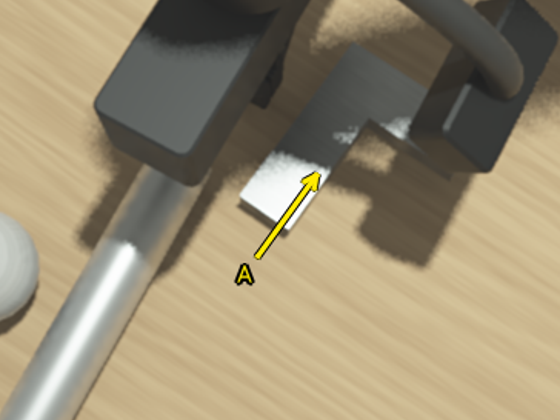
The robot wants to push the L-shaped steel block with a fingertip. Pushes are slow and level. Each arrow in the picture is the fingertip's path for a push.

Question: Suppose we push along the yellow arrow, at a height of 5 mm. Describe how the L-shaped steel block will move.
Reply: It slides along with almost no turn.
